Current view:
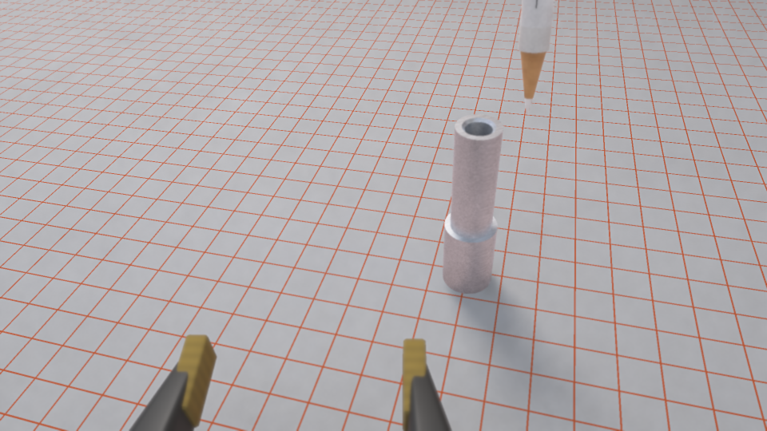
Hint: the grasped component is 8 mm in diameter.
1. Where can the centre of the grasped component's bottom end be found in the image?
(527, 112)

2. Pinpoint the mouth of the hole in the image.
(478, 126)

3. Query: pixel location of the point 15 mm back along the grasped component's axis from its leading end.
(532, 59)

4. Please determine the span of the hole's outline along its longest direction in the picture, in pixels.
28

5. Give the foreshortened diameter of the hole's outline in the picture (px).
15

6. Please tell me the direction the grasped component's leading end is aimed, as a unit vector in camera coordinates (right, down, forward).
[0.05, 0.85, 0.53]

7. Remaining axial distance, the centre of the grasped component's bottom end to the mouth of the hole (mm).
10.3 mm

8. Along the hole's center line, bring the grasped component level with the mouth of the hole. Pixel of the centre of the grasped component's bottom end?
(522, 143)

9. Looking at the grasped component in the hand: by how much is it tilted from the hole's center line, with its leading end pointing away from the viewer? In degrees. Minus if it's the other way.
-9

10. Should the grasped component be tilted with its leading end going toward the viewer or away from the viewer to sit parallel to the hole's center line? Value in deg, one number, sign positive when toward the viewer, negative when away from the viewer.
-9

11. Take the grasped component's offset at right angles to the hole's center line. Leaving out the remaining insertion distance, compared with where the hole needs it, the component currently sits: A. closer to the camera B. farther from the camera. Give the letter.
A

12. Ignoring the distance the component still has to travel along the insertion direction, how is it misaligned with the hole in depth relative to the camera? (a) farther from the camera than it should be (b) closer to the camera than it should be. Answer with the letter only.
b

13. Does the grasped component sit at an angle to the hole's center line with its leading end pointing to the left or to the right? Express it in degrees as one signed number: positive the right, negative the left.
+2

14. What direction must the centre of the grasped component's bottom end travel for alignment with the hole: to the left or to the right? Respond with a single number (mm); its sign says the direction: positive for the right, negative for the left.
-13.5
